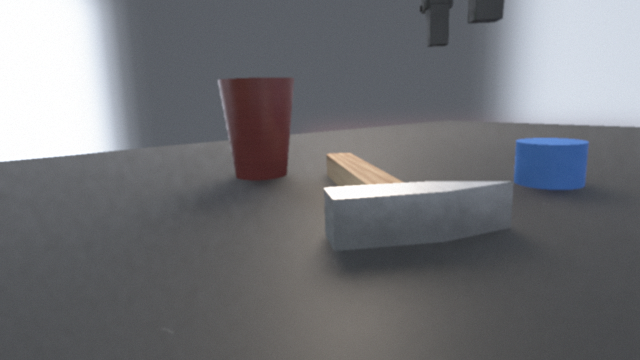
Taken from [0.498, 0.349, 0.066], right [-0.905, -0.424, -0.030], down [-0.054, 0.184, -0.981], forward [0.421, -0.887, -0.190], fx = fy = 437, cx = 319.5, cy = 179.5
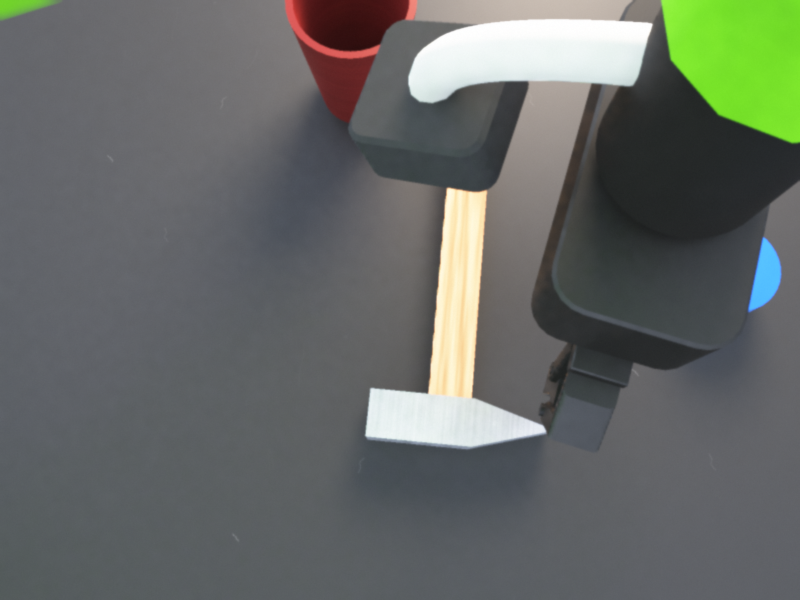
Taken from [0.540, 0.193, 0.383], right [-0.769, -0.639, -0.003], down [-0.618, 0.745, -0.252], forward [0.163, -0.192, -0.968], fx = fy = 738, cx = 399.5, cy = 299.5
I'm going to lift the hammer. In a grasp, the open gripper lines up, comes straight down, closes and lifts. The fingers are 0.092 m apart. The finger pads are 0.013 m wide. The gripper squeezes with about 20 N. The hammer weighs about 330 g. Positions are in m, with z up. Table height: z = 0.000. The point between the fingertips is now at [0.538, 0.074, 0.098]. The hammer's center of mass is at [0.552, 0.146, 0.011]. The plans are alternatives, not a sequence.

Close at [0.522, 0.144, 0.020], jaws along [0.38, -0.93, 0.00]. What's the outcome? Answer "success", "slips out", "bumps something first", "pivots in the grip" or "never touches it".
success

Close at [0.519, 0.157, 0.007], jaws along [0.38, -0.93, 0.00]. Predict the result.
It's held firmly, and lifts cleanly.

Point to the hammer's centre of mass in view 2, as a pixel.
[443, 401]

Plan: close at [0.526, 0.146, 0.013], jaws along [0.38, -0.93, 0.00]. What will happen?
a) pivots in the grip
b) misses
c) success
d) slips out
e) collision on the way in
c

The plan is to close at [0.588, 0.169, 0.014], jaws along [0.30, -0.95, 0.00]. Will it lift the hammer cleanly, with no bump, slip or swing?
No

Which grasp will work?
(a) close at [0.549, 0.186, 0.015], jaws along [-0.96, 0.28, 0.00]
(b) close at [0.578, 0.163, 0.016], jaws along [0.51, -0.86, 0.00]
(b)
